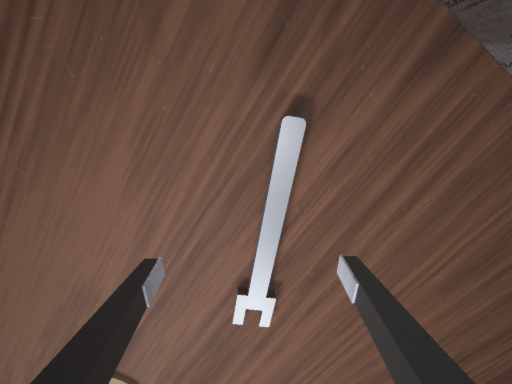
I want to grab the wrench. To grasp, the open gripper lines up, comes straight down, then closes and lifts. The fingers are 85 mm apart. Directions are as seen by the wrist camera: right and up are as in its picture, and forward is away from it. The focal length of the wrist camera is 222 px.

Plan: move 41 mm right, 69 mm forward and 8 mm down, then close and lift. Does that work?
Yes

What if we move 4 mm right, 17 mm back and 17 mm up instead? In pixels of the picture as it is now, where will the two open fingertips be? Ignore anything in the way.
(156, 239) and (363, 236)

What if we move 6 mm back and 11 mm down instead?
(157, 294) and (343, 291)

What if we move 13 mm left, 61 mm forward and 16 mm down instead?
(179, 259) and (291, 258)

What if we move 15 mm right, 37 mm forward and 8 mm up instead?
(209, 235) and (339, 234)
